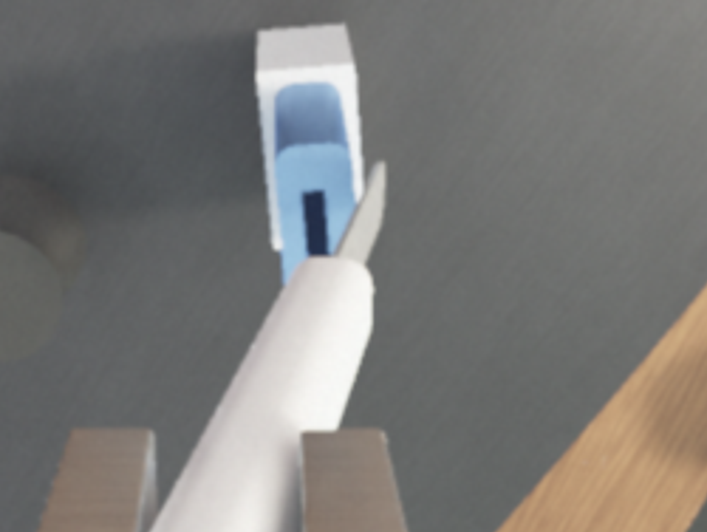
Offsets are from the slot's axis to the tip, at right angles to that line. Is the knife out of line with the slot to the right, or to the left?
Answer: right
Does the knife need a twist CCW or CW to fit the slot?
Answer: It needs a 5° twist CCW.
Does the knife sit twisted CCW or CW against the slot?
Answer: It sits twisted 5° CW.
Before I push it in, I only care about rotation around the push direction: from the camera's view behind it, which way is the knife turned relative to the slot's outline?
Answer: Clockwise
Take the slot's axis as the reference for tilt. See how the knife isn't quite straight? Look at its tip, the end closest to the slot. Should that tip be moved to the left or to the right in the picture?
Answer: Left
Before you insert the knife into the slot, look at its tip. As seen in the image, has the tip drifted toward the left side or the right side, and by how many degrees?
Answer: The right side, 10 degrees
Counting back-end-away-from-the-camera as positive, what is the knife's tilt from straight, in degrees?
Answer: -7 degrees
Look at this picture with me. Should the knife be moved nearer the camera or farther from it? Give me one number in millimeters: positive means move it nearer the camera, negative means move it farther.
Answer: -8.0 mm
